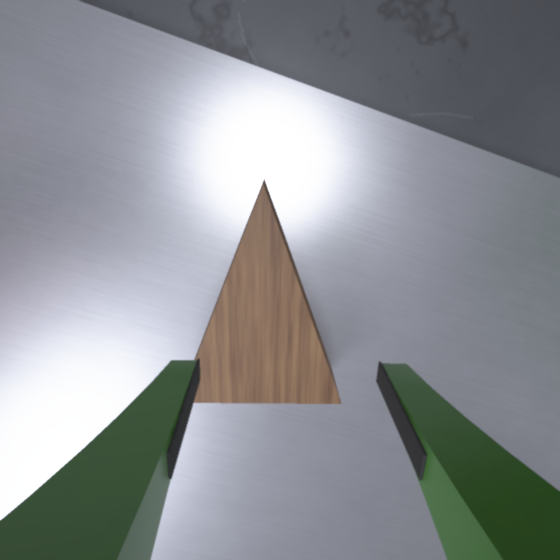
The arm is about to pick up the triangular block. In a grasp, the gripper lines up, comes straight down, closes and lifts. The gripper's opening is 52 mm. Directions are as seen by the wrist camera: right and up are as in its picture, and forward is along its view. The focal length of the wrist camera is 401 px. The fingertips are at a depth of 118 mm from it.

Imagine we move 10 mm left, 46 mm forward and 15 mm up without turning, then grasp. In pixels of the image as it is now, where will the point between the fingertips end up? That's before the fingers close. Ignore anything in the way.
[262, 306]

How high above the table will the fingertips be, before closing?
12 mm

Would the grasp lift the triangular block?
Yes.

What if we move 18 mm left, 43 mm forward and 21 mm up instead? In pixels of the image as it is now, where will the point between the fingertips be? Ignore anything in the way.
[242, 292]
